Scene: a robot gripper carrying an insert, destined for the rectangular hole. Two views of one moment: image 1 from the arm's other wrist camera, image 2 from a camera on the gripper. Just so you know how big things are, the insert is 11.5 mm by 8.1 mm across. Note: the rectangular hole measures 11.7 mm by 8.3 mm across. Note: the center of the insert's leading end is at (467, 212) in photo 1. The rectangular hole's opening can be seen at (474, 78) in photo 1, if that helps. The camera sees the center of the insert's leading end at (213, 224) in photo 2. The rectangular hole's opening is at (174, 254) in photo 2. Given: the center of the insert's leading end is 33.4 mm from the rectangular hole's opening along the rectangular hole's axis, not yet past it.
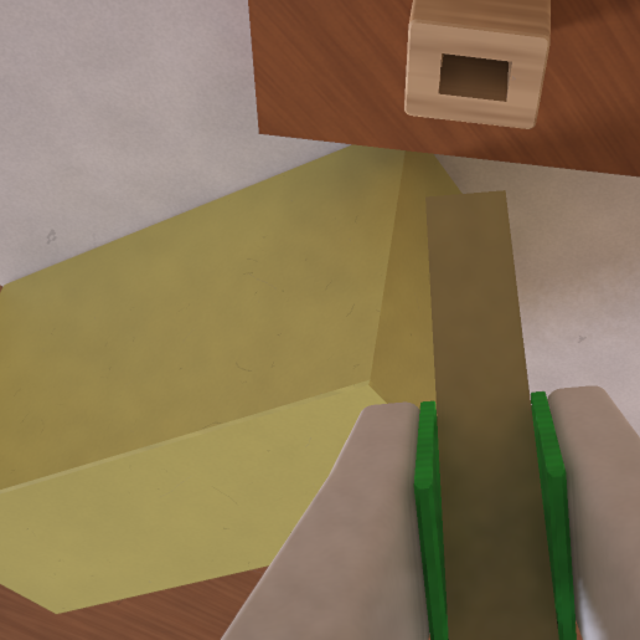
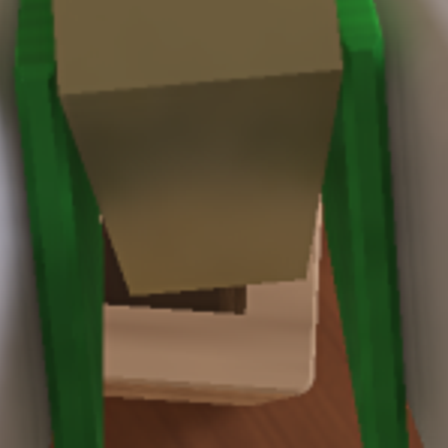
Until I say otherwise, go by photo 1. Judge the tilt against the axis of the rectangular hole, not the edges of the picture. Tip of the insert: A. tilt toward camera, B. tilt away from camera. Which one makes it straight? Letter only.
B
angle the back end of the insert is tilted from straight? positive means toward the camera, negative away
-2.4°
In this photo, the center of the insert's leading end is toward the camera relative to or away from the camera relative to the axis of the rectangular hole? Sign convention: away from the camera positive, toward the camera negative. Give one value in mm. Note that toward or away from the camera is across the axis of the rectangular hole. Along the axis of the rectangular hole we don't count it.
-0.9
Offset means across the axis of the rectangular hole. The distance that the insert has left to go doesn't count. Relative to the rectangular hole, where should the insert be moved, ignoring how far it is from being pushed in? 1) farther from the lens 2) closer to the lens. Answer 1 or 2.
1
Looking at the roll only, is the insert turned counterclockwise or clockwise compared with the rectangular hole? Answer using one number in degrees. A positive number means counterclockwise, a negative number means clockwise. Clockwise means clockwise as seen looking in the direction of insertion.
8.4
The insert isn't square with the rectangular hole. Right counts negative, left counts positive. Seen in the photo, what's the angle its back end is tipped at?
-7.3°
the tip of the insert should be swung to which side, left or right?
right
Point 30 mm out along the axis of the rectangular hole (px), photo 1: (463, 201)
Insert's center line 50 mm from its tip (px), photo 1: (494, 527)
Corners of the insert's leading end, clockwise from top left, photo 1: (425, 196), (505, 190), (507, 228), (430, 234)
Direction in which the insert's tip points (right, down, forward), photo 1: [-0.08, -0.78, 0.62]
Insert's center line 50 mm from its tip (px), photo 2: (199, 71)
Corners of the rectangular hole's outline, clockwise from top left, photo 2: (104, 195), (251, 206), (245, 314), (96, 304)
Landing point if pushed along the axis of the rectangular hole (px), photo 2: (164, 266)
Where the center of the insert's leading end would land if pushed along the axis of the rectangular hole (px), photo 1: (479, 74)
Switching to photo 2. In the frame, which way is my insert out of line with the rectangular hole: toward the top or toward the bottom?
bottom
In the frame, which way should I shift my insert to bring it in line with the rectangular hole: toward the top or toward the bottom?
top
